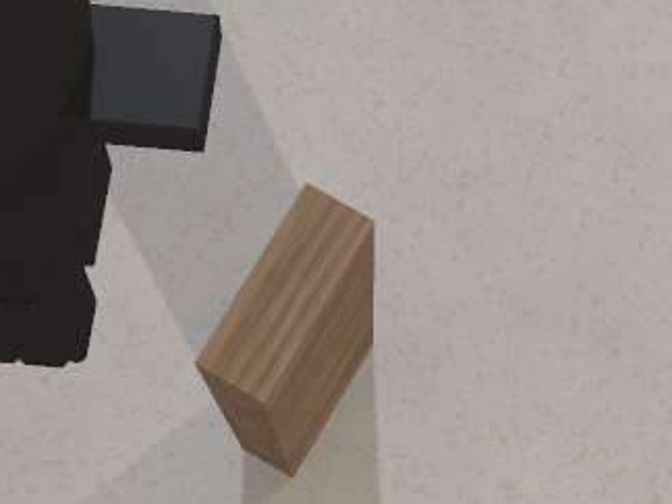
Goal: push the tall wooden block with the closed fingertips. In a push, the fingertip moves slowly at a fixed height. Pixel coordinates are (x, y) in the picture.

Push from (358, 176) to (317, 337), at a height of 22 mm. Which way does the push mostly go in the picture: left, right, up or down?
down

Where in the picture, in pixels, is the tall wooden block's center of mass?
(298, 352)

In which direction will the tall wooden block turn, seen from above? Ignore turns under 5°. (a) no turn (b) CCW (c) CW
a
